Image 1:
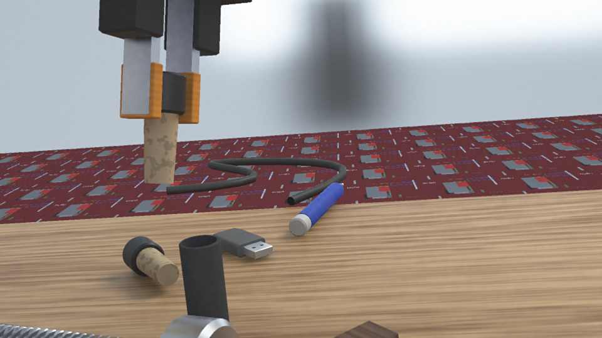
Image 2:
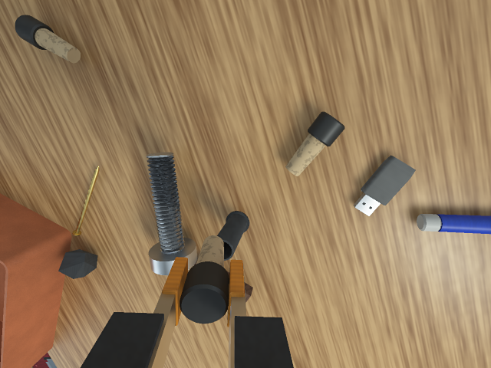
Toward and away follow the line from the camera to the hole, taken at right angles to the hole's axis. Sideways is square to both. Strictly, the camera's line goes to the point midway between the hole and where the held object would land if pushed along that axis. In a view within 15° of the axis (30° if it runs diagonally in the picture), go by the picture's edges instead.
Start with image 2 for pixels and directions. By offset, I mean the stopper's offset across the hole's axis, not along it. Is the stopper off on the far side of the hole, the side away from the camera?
No
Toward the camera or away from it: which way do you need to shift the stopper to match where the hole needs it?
Away
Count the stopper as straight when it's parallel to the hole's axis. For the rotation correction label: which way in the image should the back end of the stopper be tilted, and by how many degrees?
Left, 13°
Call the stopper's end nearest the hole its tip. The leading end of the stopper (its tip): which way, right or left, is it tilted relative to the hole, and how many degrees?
Left, 13°
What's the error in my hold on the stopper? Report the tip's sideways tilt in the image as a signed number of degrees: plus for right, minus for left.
-13°
